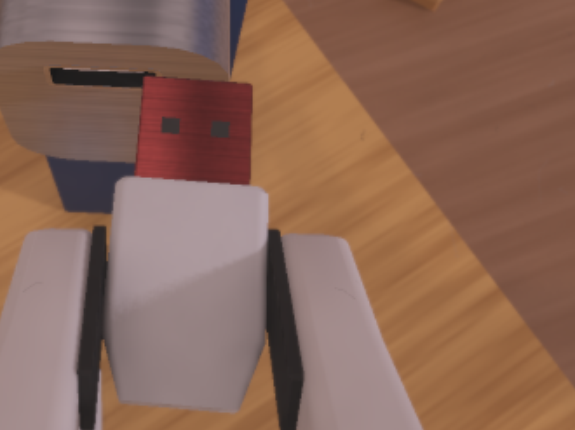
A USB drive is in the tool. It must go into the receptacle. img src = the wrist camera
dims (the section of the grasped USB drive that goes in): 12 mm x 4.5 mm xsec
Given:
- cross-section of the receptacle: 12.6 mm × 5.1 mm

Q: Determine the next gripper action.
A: Move the USB drive 10.9 mm to the left and 6.7 mm away from the viewer. Then guide it straight in.

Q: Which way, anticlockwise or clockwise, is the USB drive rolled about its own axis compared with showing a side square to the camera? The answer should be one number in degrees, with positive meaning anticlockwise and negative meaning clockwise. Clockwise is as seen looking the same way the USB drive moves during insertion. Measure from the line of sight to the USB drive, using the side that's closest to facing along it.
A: -2
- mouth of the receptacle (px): (103, 78)
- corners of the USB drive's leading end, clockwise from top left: (143, 74), (253, 82), (248, 98), (143, 90)
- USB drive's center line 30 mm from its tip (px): (179, 375)
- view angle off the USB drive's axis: 66 deg
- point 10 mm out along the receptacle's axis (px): (96, 157)

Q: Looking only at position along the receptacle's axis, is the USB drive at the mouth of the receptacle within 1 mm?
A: no
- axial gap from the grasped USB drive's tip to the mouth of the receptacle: 3.3 mm
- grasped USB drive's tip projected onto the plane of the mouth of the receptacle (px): (197, 59)
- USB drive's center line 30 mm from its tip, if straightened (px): (189, 376)
